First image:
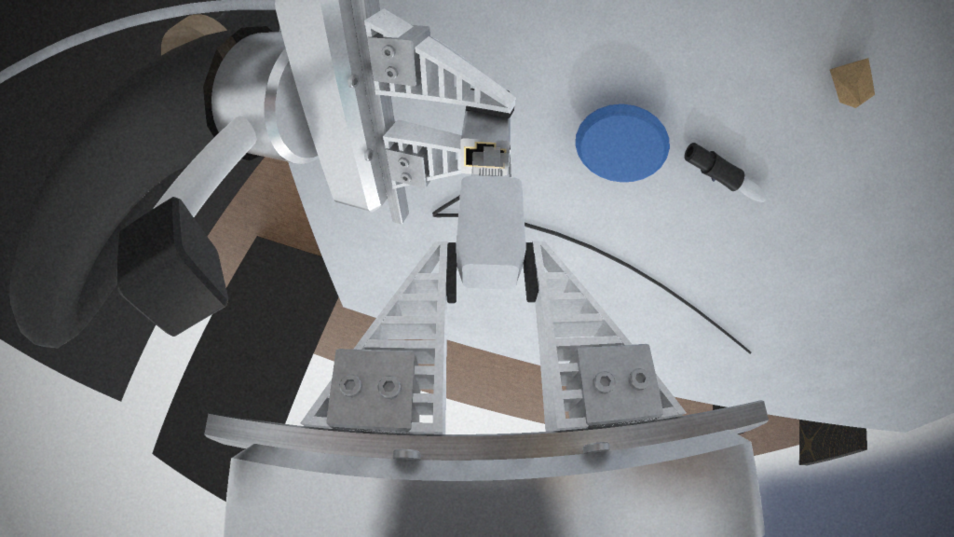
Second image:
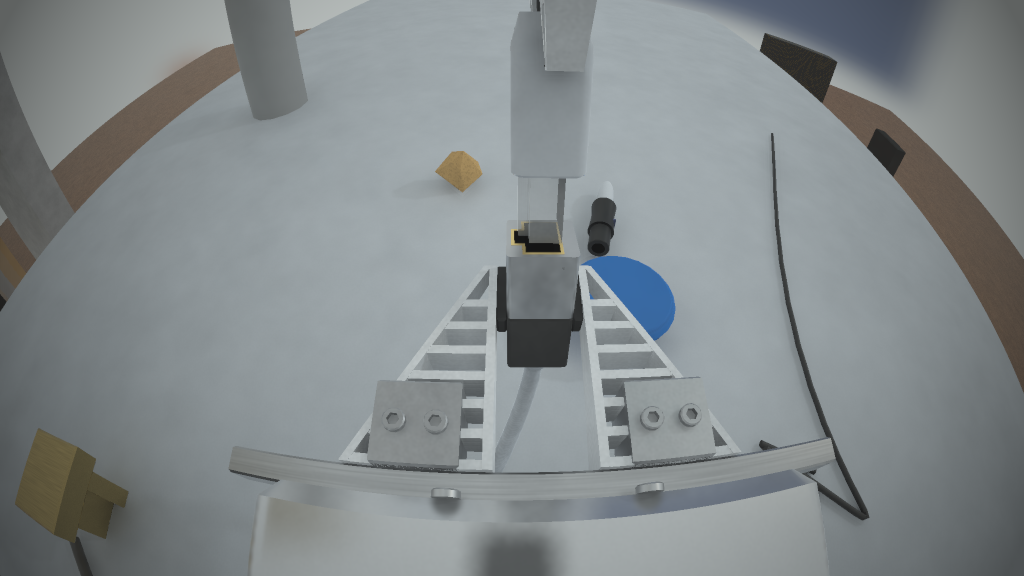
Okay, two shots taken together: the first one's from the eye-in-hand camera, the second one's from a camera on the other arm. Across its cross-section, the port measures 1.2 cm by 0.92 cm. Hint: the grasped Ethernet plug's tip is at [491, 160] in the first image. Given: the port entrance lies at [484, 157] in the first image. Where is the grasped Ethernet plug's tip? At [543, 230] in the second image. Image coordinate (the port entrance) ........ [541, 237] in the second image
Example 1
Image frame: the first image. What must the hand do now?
Shift the grasped Ethernet plug 0.21 cm left and 0.05 cm closer to the camera. Then push it straight in.
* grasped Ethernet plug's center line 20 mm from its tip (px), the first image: [490, 205]
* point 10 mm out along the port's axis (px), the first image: [483, 178]
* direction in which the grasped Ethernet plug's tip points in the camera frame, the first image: [0.03, -0.83, 0.56]
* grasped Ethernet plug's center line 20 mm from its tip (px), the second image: [546, 139]
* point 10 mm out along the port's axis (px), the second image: [543, 193]
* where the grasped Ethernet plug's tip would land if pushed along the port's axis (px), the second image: [543, 232]
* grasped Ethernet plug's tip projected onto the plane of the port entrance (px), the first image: [491, 159]
